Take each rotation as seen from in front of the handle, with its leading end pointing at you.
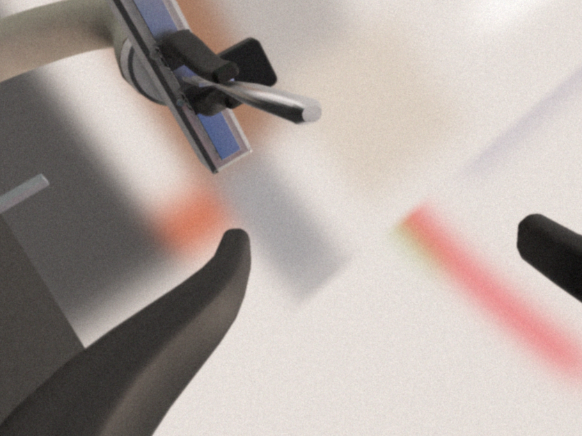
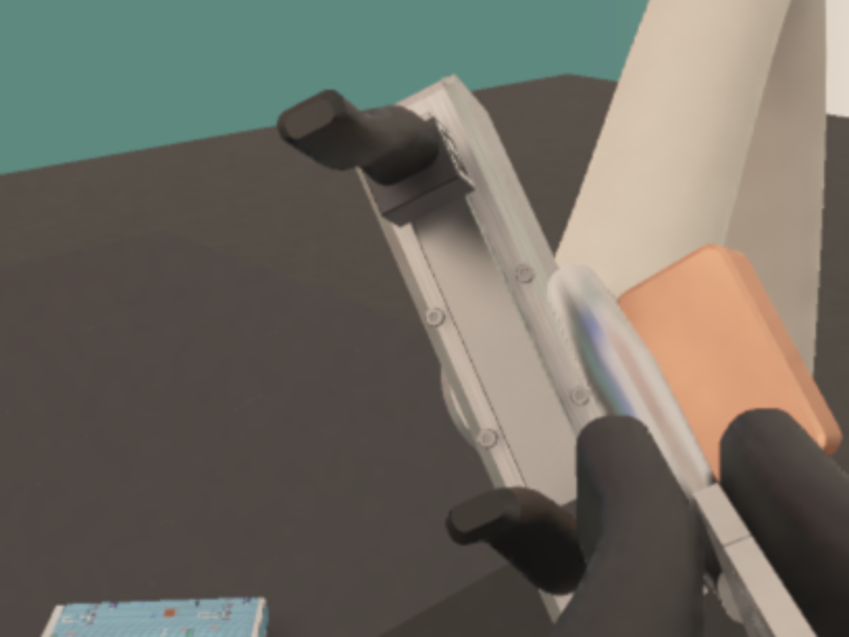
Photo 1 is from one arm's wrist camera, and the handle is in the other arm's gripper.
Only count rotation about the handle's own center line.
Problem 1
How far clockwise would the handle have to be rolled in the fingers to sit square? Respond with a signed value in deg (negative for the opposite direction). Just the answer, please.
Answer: -20
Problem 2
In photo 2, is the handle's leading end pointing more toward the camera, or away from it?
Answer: Away
